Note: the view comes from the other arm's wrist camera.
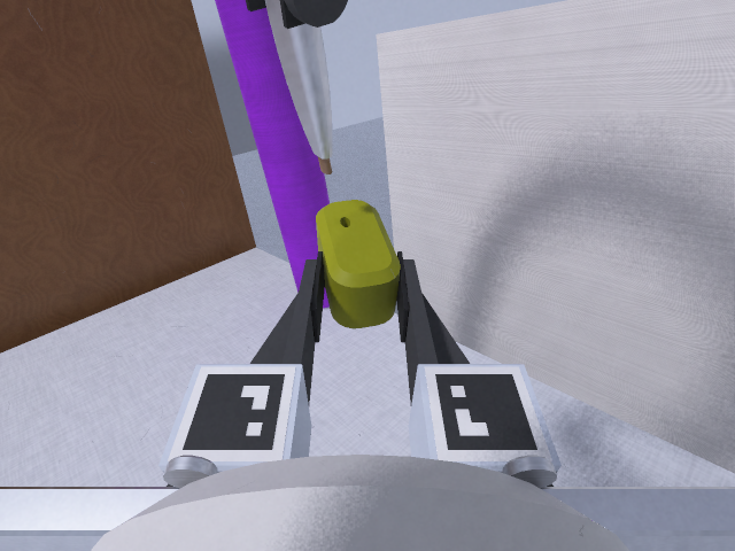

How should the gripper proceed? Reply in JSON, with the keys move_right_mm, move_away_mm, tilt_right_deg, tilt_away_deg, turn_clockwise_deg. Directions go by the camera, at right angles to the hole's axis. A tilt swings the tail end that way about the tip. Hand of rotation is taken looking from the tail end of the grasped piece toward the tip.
{"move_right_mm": 4.0, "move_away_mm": -2.5, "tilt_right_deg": 8, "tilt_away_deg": 5, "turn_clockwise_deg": 27}
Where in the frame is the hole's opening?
(345, 222)
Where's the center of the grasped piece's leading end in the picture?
(326, 170)
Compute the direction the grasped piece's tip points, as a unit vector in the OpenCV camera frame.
[0.12, 0.63, 0.77]
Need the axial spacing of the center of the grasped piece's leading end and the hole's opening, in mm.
12
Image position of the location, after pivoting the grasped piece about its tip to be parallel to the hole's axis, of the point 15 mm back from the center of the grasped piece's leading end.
(323, 102)
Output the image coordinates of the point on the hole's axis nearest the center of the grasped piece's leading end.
(344, 176)
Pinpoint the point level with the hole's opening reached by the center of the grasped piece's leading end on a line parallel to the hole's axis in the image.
(328, 216)
